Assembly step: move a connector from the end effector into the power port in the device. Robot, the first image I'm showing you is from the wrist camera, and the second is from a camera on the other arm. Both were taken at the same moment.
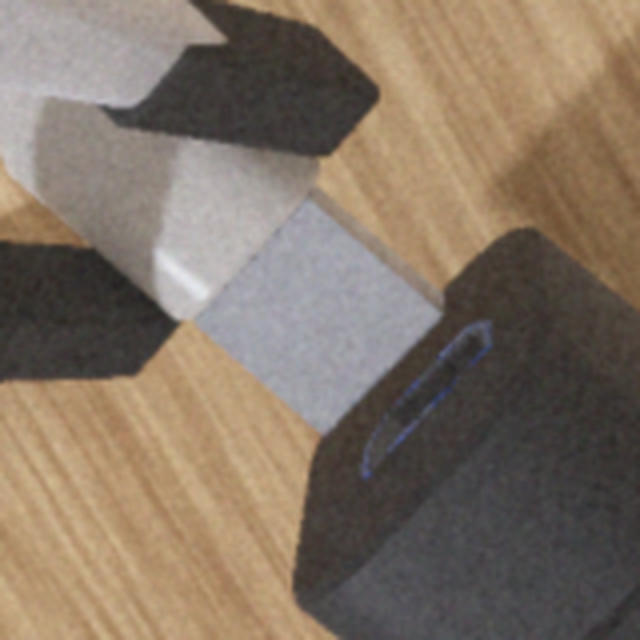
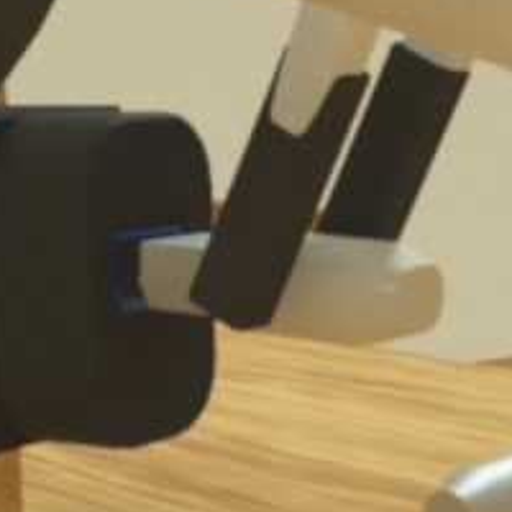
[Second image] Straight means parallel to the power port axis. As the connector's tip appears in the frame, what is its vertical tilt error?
Tip tilted up
